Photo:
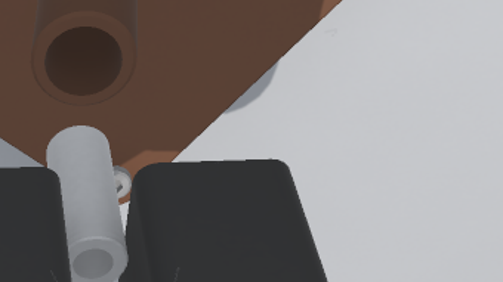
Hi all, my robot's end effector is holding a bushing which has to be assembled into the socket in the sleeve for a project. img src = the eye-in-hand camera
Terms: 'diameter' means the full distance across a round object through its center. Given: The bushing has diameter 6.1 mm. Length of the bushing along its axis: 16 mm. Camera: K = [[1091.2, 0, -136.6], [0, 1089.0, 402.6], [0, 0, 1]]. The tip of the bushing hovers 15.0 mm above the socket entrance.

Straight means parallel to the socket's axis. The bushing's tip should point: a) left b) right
b

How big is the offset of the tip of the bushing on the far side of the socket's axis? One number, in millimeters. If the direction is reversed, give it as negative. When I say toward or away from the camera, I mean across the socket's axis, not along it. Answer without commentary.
+1

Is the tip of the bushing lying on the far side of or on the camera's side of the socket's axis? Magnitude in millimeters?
1 mm to the far side

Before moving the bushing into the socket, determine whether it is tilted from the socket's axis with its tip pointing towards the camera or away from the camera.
Towards

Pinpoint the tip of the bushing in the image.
(77, 151)

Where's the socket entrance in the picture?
(83, 61)

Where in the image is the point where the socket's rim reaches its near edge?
(85, 26)

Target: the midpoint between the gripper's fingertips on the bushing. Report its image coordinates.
(88, 234)

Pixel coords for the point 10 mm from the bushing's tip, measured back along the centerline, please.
(86, 217)

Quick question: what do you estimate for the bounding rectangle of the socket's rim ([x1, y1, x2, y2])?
[44, 26, 122, 95]

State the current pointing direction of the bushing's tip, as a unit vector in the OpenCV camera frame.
[0.04, -0.76, 0.65]

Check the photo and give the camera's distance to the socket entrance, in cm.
12.5 cm

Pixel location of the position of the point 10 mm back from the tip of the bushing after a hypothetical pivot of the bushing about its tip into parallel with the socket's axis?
(73, 213)

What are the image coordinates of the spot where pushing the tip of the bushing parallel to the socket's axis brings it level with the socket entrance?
(82, 71)
